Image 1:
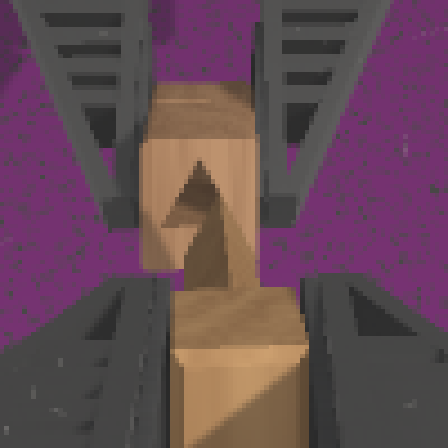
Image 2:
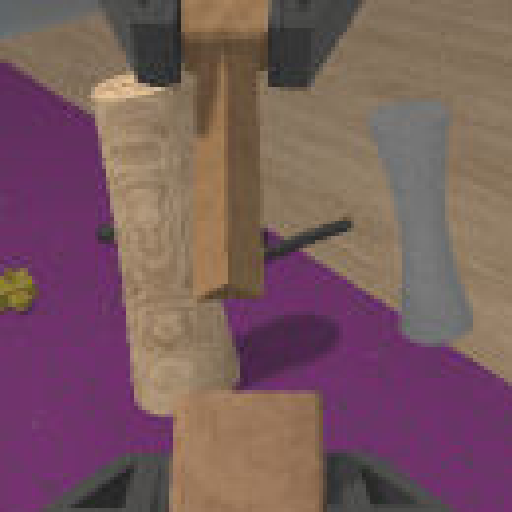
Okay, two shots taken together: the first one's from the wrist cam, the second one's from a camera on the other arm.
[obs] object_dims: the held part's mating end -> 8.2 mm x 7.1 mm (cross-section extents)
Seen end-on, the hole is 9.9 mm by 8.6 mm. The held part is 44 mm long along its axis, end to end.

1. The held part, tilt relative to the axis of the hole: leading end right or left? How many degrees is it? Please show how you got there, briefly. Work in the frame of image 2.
Leading end at (228,294)
30 mm back along its center line: (225,57)
If it were straight, that would be at (235,67)
The difference has a component of 9.4 px left
At about 7.69 px/mm, that's 9.4 / 7.69 = 1.2 mm
Its rear end leans asin(1.2 / 30) = 2° that way, so its leading end points right
=> right, 2°
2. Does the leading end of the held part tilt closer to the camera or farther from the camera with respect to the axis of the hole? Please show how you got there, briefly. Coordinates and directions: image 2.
Leading end at (228,294)
30 mm back along its center line: (225,57)
If it were straight, that would be at (235,67)
The difference has a component of 11.2 px closer to the camera
At about 4.18 px/mm, that's 11.2 / 4.18 = 2.7 mm
Its rear end leans asin(2.7 / 30) = 5° that way, so its leading end points farther from the camera
=> farther
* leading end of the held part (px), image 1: (219,233)
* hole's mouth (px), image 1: (199,203)
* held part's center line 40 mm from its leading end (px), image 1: (238,404)
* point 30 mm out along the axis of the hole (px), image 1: (193,328)
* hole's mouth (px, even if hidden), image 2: (249,413)
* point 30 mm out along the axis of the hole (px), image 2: (253,156)
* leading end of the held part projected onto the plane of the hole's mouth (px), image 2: (225,409)
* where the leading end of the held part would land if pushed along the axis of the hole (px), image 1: (219,191)
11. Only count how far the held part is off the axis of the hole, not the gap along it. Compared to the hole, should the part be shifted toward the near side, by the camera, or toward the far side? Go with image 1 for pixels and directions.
Toward the far side, 1.6 mm.
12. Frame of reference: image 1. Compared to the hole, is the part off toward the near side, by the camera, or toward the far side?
Toward the near side, 1.6 mm.
